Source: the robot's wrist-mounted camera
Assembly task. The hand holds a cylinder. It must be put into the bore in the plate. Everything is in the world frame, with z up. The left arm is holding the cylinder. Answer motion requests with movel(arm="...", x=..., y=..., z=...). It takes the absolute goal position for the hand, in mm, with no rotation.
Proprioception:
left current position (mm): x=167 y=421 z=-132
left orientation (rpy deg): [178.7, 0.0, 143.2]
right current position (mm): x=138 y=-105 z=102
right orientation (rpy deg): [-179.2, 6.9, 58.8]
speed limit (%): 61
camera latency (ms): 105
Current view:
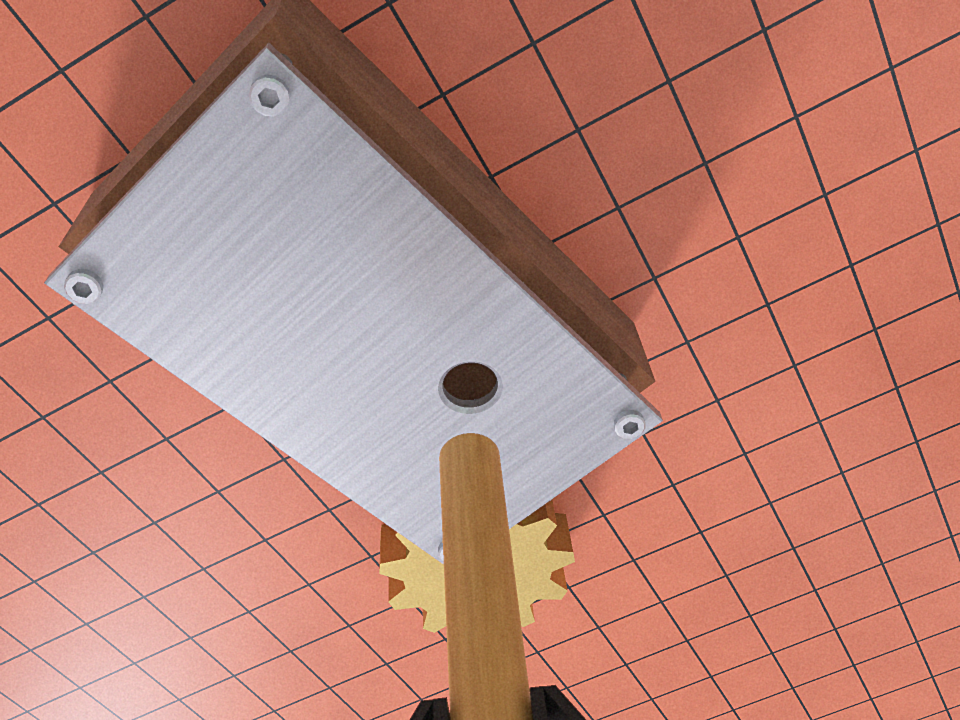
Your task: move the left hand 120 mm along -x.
movel(arm="left", x=47, y=421, z=-132)
